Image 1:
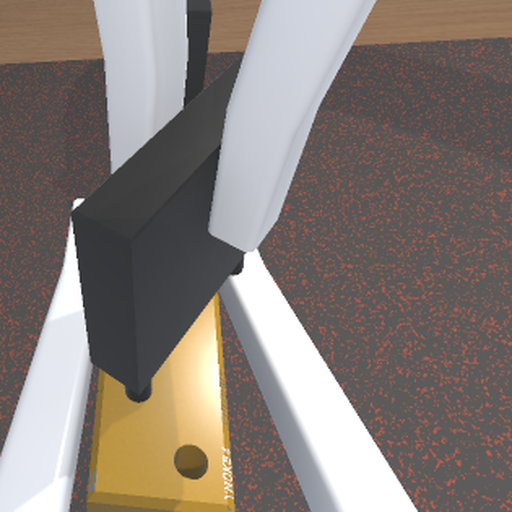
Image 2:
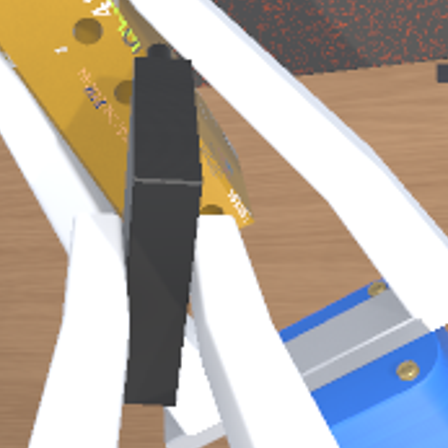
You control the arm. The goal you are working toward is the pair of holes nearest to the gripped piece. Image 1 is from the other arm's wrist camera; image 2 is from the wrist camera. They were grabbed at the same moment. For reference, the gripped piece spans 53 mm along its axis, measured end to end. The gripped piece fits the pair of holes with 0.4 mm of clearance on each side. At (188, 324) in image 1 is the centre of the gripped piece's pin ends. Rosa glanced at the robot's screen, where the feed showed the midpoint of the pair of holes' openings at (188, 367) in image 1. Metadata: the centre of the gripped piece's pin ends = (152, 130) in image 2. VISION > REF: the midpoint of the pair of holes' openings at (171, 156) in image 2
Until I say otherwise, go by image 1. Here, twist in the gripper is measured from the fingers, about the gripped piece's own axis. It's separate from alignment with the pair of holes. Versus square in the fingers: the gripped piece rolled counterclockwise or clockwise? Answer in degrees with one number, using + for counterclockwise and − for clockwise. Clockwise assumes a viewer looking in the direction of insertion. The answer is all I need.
0
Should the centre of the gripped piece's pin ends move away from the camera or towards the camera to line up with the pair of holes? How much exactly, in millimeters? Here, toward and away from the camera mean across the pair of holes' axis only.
towards, 9.1 mm
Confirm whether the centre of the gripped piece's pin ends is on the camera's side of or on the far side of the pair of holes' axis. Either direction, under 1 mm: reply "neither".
far side
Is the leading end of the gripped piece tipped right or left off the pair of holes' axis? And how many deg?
right, 4 deg
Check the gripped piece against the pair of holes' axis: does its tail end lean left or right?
left
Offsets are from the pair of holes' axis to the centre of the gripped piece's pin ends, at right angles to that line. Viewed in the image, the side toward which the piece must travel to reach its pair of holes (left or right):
Right
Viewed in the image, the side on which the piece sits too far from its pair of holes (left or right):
Left
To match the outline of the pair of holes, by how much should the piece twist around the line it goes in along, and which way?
Anticlockwise, 33°.
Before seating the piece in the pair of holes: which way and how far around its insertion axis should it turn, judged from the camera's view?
counterclockwise 33°
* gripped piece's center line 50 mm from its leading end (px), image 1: (193, 144)
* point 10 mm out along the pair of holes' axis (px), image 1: (192, 338)
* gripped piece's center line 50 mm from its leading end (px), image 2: (156, 292)
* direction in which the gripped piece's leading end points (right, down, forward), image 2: [0.06, -0.52, 0.85]
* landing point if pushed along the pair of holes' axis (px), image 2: (151, 125)
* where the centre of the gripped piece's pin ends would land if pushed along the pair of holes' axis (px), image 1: (188, 329)
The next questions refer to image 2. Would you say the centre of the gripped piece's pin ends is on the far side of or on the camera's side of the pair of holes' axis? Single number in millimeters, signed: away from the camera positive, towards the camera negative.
-8.5
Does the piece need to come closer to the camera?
No.
